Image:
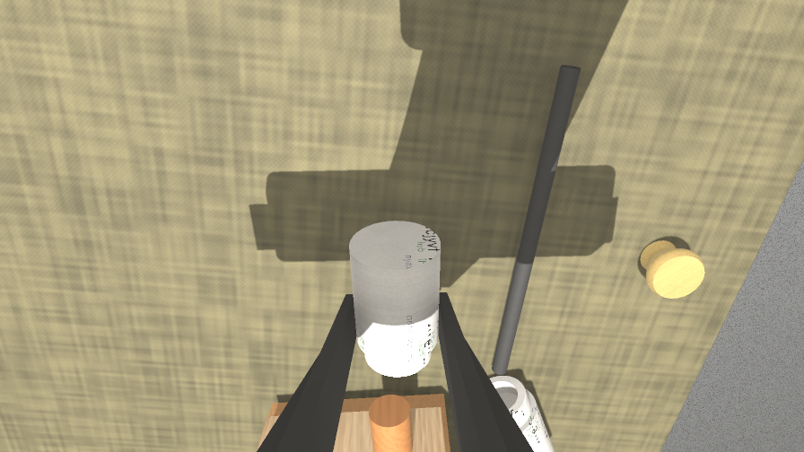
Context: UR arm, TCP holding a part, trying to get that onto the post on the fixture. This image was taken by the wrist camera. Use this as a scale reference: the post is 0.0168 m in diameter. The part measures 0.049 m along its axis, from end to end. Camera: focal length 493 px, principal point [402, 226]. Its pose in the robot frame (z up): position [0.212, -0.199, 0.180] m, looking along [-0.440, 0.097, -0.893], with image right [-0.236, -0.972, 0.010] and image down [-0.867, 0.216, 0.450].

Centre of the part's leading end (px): [397, 351]
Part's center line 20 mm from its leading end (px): [396, 311]
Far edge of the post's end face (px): [388, 394]
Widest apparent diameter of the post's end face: 42 px
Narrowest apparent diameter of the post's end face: 32 px
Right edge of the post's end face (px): [410, 407]
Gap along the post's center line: 29.2 mm
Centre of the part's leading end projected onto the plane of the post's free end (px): [402, 407]
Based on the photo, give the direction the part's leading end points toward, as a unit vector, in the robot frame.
[-0.97, 0.22, -0.06]
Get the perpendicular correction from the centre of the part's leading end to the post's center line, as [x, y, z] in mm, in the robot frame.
[1.0, 5.4, 0.9]
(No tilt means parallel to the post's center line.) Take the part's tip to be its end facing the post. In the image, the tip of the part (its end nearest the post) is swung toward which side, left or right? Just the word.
left
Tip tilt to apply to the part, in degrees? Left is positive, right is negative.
-2°
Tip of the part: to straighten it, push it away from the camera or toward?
Toward
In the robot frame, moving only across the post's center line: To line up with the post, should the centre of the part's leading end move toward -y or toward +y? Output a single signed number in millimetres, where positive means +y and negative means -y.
5.4
